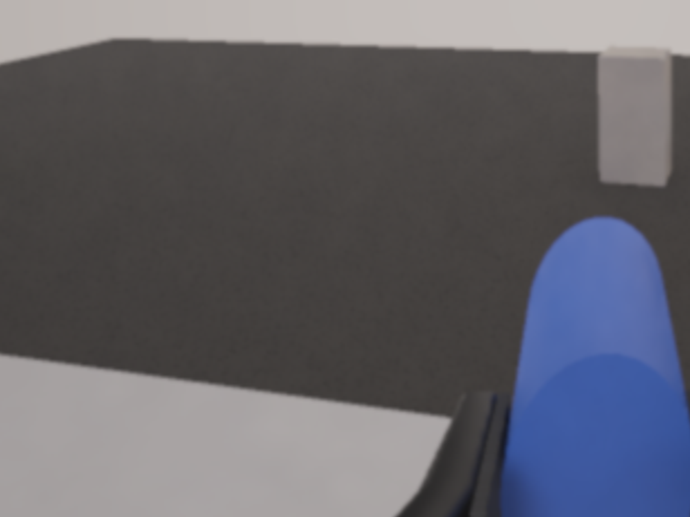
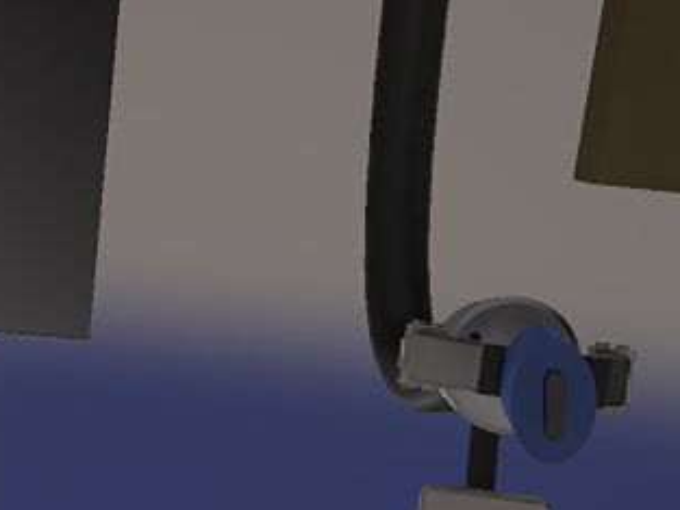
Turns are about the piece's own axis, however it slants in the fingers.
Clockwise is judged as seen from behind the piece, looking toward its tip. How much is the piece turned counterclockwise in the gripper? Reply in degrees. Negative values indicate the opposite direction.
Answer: -9

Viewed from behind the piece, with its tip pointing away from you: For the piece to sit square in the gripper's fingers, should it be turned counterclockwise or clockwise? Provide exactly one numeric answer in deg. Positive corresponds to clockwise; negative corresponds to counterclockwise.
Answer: -9
